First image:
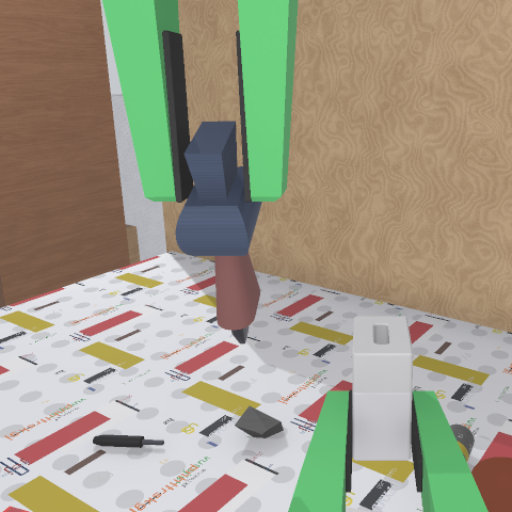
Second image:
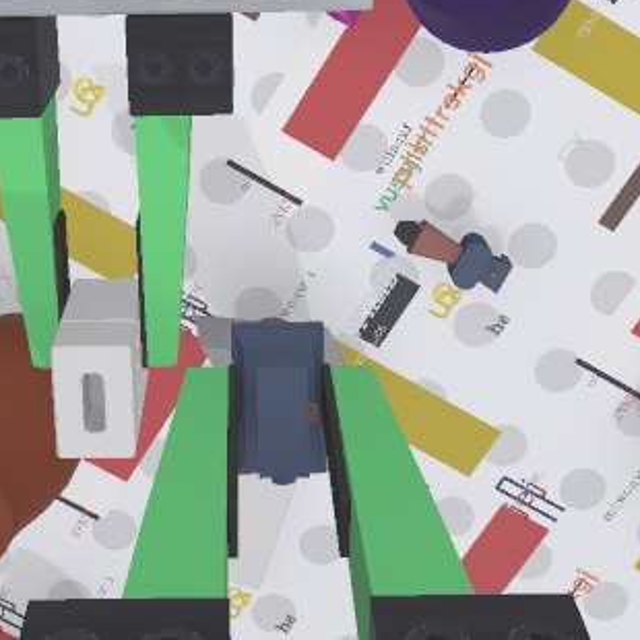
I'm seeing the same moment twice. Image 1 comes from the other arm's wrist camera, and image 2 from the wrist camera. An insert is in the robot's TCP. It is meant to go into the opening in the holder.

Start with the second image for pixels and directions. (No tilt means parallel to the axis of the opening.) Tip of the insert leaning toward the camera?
No
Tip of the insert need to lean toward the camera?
Yes
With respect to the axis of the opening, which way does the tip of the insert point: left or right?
Right
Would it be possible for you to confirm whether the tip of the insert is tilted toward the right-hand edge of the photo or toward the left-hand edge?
It is tilted toward the right-hand edge.
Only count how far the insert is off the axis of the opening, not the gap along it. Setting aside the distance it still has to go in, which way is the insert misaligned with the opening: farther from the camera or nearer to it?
Nearer
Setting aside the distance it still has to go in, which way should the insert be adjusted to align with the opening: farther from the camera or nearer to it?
Farther
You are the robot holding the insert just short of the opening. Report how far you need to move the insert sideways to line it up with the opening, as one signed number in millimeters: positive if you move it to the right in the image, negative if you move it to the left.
-28.1 mm
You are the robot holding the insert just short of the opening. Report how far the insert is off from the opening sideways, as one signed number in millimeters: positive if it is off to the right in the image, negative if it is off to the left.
+28.1 mm
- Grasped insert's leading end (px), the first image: [244, 335]
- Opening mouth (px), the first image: [381, 333]
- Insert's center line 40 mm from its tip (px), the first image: [216, 169]
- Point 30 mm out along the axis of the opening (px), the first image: [382, 208]
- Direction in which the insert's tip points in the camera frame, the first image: [0.00, 0.84, 0.55]
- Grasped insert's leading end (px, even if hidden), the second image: [271, 355]
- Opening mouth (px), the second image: [93, 404]
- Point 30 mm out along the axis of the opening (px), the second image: [65, 516]
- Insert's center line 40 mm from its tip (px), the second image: [281, 410]
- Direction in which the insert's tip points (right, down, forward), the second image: [0.01, 0.07, 1.00]
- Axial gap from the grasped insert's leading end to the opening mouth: 4.7 mm
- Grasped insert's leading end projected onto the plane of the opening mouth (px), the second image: [270, 341]
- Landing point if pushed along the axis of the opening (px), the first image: [245, 355]
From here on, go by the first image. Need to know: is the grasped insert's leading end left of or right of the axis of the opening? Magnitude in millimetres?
Left, 30.6 mm
